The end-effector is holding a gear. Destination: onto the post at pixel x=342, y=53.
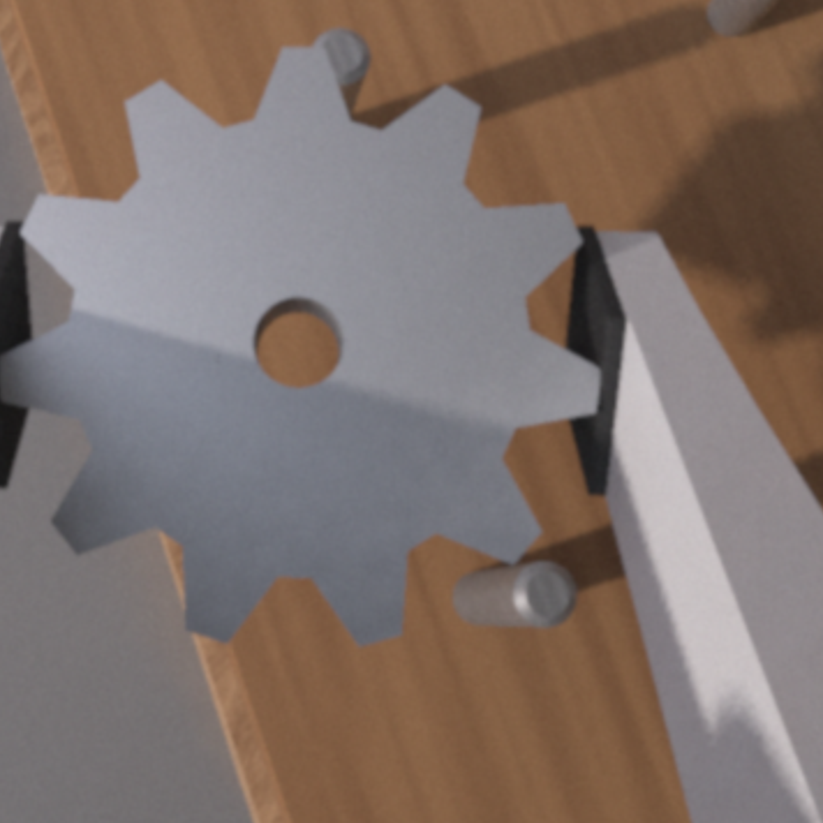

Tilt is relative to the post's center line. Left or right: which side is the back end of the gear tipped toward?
Left
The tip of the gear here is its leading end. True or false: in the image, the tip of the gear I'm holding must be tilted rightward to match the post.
False
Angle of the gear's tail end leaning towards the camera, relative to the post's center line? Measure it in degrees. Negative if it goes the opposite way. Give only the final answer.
7
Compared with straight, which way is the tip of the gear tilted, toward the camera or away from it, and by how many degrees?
Away from the camera, 7°
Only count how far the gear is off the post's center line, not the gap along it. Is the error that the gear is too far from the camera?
No
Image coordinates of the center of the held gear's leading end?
[298, 353]
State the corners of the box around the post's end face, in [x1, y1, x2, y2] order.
[321, 33, 362, 72]
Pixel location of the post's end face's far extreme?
[348, 34]
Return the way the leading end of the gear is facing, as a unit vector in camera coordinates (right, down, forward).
[0.02, 0.13, 0.99]
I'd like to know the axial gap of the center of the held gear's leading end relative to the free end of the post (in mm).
20.9 mm
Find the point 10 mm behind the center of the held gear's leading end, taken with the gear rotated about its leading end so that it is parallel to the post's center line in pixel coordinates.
[308, 331]
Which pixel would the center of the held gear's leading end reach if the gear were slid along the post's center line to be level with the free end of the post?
[280, 389]
